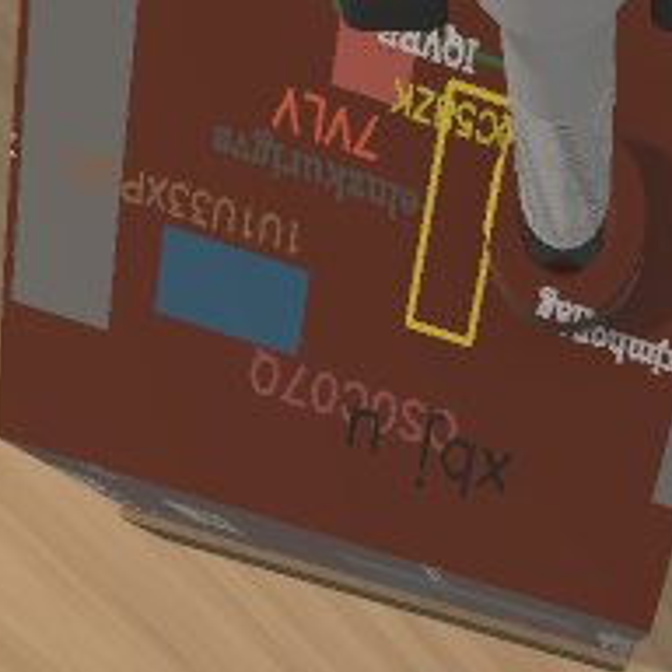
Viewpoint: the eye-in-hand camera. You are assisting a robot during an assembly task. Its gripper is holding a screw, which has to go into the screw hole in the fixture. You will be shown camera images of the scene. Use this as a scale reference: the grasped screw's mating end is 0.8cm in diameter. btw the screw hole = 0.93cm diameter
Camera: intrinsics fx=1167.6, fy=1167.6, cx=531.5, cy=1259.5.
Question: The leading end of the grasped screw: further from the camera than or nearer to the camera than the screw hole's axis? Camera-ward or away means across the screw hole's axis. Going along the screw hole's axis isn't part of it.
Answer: nearer
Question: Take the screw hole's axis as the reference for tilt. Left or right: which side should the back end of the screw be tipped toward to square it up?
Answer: Right
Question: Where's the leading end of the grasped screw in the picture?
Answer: (565, 194)
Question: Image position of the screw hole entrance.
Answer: (567, 218)
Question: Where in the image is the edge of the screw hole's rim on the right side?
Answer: (610, 222)
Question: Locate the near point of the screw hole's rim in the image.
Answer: (563, 272)
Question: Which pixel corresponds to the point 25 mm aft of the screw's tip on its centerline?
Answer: (558, 45)
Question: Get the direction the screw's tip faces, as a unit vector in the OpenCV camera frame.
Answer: [0.04, -0.41, 0.91]
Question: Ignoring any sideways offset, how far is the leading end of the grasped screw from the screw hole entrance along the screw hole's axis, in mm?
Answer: 26 mm
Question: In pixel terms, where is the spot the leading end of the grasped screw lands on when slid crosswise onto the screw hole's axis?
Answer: (575, 98)
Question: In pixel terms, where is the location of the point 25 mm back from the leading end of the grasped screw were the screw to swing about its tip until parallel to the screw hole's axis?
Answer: (574, 45)
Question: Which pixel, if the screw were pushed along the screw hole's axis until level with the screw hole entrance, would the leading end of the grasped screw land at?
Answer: (559, 294)
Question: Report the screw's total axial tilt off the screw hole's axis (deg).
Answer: 2°
